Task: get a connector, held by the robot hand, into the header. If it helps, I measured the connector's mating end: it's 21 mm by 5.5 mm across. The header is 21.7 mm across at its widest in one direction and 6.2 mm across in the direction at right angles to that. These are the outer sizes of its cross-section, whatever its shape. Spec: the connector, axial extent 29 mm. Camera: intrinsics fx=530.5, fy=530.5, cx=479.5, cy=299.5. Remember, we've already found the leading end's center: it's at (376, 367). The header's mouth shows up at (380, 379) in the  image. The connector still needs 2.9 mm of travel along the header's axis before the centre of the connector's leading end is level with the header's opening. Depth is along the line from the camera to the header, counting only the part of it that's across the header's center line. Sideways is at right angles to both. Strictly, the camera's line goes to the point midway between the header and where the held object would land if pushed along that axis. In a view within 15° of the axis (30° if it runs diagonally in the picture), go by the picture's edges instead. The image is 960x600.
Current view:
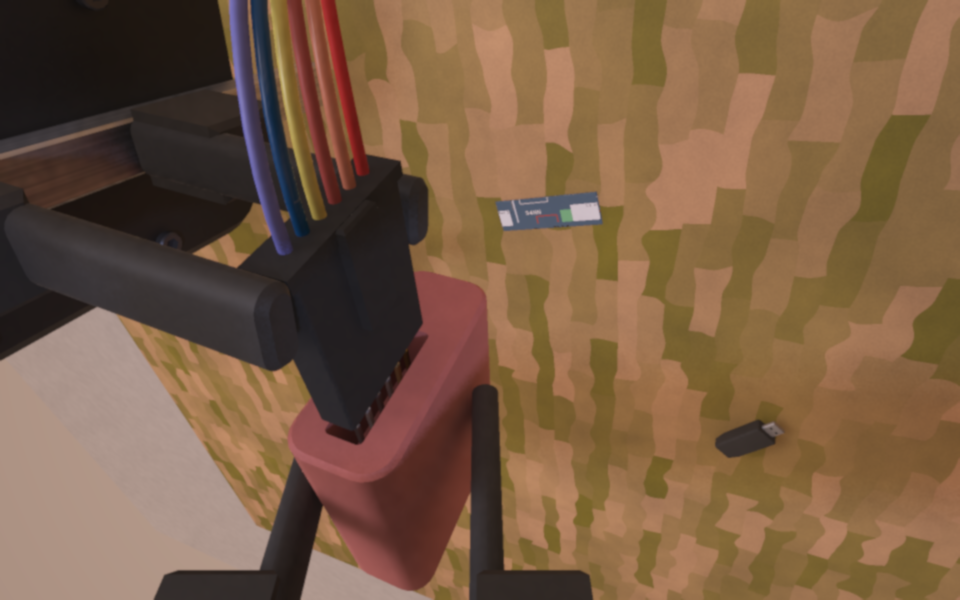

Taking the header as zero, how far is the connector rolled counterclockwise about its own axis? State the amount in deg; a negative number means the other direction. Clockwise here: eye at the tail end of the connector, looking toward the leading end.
0
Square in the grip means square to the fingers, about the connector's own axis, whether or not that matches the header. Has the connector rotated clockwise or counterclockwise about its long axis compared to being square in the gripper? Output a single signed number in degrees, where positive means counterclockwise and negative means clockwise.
0
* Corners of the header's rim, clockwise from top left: (396, 324), (430, 334), (360, 446), (322, 432)
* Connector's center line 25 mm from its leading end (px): (335, 235)
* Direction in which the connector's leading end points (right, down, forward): [0.04, 0.70, 0.72]
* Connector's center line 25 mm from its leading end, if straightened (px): (337, 235)
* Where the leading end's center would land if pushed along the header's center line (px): (379, 379)
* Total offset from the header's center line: 0.0 cm
